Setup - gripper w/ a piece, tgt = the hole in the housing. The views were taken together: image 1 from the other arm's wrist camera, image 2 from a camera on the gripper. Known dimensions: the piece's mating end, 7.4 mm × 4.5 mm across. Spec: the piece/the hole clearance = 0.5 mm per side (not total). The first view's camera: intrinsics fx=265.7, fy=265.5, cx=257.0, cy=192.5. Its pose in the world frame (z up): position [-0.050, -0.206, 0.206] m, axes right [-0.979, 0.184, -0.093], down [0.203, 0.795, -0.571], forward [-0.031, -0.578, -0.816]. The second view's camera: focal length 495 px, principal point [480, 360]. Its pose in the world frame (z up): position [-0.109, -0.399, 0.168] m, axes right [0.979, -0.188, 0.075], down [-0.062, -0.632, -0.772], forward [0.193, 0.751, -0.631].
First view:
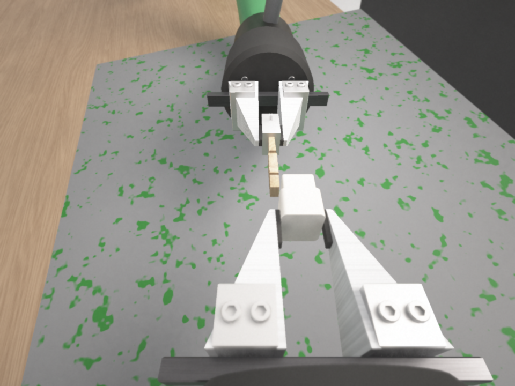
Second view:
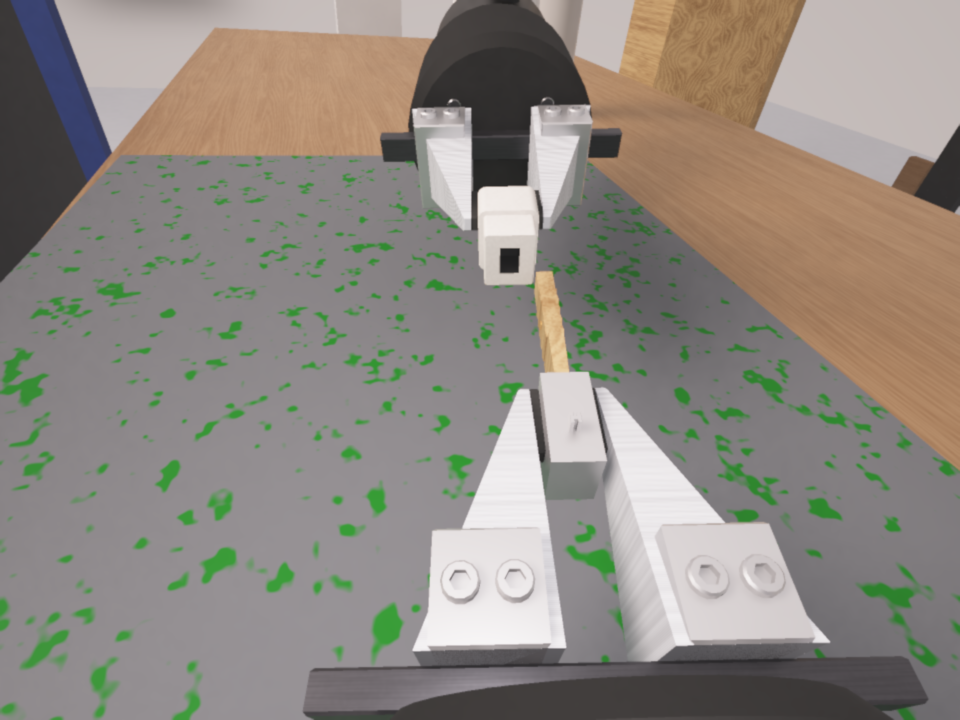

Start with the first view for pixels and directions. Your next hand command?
Swing the piece's back end 3° toward the camera, pivoting on its tip. Shift the piece 10.4 mm right and 4.6 mm toward the camera. Then guide it straight in.
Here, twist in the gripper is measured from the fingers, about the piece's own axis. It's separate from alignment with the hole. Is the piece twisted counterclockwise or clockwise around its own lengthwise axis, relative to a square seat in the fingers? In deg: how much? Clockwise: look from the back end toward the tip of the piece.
0°
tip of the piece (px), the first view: [274, 192]
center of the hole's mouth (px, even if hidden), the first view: [295, 186]
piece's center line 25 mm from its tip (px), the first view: [272, 160]
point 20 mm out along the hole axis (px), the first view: [292, 158]
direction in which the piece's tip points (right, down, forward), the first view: [0.01, 0.71, -0.70]
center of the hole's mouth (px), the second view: [509, 260]
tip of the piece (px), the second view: [543, 281]
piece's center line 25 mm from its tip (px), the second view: [552, 345]
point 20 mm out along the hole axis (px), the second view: [513, 306]
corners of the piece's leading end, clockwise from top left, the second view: [536, 271], [552, 270], [549, 291], [534, 291]
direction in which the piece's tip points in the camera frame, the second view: [-0.01, -0.75, 0.66]
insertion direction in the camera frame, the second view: [-0.01, -0.71, 0.70]
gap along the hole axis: 1.7 mm
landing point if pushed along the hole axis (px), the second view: [542, 277]
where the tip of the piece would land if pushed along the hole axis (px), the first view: [274, 194]
